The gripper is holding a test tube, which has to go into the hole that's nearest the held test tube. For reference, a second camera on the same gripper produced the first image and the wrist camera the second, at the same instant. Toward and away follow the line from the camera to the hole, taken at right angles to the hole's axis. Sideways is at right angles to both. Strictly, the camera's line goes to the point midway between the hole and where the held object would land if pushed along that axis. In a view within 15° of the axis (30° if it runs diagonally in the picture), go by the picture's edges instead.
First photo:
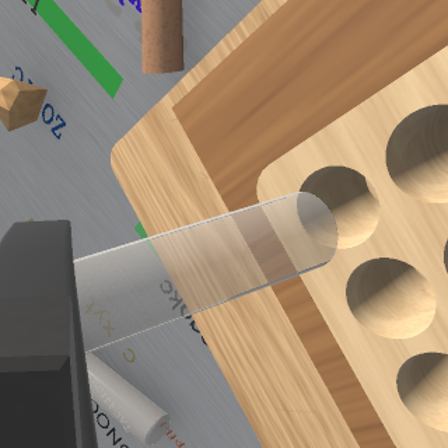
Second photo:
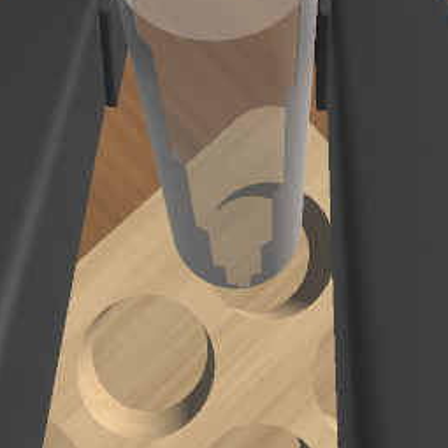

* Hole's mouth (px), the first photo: (336, 207)
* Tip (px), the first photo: (309, 229)
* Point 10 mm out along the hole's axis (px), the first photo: (313, 219)
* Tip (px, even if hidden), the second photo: (236, 226)
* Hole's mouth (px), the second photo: (269, 250)
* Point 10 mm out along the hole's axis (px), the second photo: (275, 249)
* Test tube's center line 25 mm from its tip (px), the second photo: (232, 164)
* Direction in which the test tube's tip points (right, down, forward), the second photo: [0.00, 0.50, 0.87]
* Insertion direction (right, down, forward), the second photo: [-0.07, 0.25, 0.96]
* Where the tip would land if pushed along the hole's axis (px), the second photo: (235, 227)
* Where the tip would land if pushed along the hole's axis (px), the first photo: (318, 224)

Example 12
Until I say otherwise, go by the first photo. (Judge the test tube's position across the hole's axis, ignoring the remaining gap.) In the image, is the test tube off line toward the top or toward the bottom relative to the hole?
Toward the bottom

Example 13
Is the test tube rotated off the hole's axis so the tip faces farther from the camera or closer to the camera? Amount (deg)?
14° closer

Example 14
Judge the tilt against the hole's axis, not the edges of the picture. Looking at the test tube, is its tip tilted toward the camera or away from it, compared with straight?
toward

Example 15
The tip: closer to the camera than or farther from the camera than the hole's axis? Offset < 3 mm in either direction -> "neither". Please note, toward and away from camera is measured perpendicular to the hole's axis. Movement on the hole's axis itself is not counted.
Farther

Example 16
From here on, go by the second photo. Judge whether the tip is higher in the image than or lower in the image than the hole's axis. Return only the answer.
Higher
